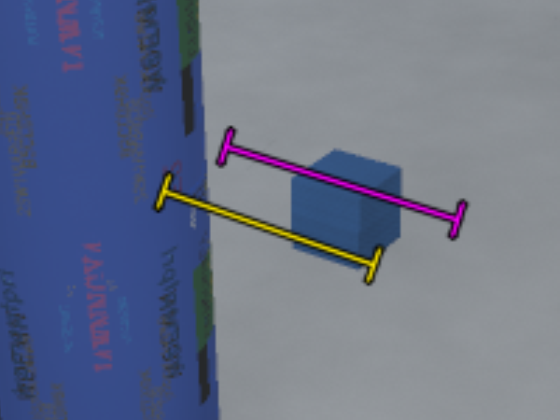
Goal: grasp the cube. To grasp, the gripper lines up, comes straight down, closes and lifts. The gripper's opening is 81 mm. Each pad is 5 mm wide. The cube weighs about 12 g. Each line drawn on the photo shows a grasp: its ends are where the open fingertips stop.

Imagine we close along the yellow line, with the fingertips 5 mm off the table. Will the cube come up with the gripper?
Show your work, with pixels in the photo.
Open fingertips: (163, 191) and (373, 265)
Way in: clear.
The fingers overlap it by 19 mm from their tips.
They meet a corner or a slope.
That's too steep for friction to hold.
Answer: No
